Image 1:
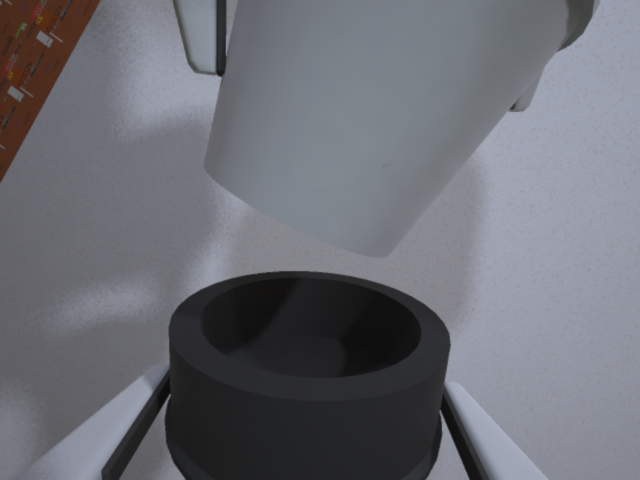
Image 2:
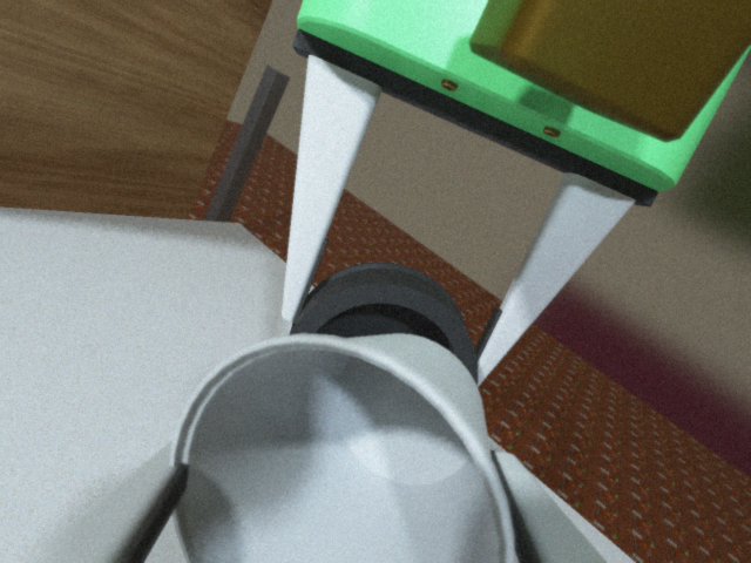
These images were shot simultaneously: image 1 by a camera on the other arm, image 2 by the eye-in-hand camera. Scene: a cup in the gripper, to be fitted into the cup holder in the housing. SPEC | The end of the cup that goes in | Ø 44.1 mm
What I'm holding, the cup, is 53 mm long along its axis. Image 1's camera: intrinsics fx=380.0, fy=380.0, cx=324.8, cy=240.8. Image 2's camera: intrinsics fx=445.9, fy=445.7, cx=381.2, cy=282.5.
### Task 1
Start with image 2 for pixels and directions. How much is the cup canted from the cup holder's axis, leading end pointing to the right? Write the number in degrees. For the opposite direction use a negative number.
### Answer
20

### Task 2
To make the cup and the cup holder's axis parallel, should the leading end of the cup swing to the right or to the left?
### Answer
Left

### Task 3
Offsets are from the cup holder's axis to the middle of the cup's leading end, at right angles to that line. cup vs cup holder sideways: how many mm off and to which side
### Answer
6.9 mm, right

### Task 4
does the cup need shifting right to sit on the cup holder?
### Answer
no

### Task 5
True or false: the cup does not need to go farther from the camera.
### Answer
False

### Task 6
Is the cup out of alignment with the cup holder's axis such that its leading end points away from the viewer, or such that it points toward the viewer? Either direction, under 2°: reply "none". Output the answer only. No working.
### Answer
Away

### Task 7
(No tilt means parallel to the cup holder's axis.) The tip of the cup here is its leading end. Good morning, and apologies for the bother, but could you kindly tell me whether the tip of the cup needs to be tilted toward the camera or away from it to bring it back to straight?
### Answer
Toward
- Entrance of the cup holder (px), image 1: (312, 314)
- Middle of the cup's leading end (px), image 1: (301, 206)
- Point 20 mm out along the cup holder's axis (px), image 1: (317, 239)
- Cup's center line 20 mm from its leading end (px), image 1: (342, 121)
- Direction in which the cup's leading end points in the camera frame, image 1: [-0.45, 0.87, 0.23]
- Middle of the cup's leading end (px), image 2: (404, 410)
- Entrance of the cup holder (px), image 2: (379, 379)
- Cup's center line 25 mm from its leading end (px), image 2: (373, 450)
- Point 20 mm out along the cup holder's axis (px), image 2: (380, 409)
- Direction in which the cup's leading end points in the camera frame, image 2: [0.33, -0.09, 0.94]
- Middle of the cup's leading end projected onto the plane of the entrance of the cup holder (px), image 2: (398, 365)
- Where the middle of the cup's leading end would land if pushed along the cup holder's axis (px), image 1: (294, 325)
